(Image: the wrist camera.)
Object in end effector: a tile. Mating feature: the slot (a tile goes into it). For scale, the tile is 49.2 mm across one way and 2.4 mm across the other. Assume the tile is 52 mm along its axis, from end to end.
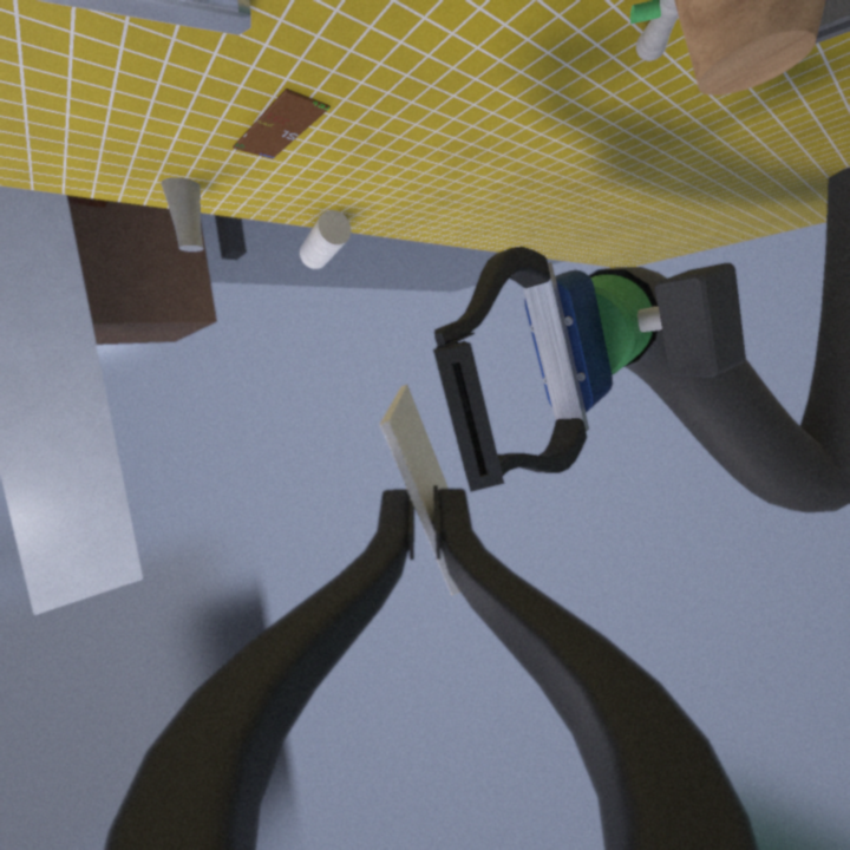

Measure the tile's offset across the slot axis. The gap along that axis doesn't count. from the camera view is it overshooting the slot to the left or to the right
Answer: to the left
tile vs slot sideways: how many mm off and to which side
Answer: 18 mm, left
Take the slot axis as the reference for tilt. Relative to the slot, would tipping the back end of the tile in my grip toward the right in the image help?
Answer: Yes
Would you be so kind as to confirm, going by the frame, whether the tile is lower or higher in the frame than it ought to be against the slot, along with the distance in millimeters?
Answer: Lower, 4 mm
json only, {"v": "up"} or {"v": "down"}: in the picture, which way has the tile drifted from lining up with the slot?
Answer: {"v": "down"}
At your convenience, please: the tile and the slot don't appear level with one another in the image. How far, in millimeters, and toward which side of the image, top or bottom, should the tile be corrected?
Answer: Toward the top, 4 mm
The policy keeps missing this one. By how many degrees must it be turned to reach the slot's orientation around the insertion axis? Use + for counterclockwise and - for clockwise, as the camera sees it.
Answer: -6°
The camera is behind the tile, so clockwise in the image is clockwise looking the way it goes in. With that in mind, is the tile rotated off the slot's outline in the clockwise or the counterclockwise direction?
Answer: It's rotated off in the counterclockwise direction.
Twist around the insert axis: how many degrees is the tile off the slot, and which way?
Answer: 6°, counterclockwise
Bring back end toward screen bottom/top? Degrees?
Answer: Toward screen top, 2°
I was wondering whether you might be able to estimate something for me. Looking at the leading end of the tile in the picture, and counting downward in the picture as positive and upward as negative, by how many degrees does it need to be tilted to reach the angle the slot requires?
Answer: +2°
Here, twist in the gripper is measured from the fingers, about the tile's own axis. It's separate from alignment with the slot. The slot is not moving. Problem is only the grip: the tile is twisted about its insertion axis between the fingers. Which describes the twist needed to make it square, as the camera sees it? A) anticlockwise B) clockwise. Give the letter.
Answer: B
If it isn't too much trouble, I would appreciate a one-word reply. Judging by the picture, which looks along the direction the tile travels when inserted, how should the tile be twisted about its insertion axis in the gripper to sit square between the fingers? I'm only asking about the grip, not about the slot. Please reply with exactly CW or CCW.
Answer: CW
